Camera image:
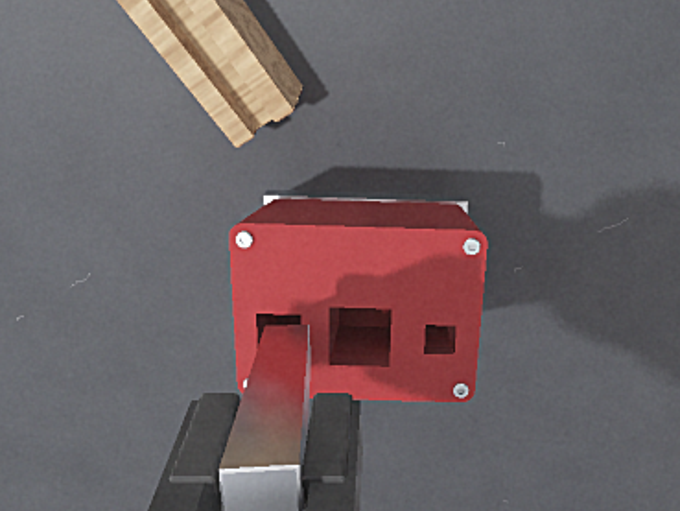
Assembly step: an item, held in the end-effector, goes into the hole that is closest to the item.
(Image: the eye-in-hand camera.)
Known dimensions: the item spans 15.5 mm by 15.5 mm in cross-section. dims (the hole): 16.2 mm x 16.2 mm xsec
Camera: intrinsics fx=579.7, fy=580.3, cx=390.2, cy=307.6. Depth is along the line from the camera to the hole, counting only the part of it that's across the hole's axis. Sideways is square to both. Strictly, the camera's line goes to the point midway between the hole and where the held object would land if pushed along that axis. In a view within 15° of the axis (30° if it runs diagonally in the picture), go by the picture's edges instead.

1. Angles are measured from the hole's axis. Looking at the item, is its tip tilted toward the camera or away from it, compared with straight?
away
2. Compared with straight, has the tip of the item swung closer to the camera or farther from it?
farther
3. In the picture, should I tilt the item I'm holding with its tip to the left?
No
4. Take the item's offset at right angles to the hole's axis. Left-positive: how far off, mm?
-4.6 mm
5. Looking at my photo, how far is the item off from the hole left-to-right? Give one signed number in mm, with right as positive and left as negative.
+4.6 mm
